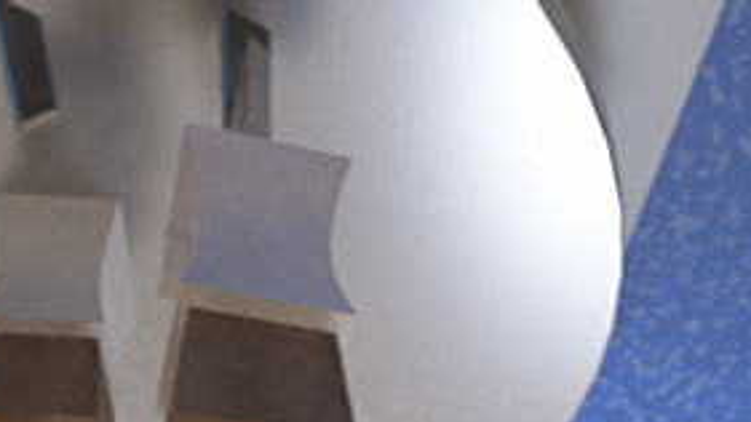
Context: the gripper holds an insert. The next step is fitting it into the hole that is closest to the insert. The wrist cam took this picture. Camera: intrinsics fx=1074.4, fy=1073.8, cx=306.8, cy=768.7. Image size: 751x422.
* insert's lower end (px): (249,89)
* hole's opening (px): (245,80)
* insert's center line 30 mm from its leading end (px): (247,361)
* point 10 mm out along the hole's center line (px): (240,163)

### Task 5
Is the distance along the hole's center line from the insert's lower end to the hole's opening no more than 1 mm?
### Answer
yes
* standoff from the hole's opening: 1 mm
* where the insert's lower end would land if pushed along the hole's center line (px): (250,82)
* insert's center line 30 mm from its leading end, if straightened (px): (233,361)

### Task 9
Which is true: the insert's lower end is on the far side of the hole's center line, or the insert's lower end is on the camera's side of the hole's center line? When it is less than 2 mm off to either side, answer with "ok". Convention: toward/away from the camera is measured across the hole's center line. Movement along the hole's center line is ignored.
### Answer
ok

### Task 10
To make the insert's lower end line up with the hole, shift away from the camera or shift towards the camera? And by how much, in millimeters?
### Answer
0 mm

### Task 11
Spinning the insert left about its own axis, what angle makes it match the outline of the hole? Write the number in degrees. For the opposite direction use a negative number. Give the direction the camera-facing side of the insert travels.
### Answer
12

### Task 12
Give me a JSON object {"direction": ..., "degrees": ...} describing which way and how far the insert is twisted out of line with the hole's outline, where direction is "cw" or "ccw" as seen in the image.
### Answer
{"direction": "cw", "degrees": 12}

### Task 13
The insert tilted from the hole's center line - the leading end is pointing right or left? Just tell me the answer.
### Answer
left

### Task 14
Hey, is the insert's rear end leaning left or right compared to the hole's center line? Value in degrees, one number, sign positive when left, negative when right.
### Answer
-2
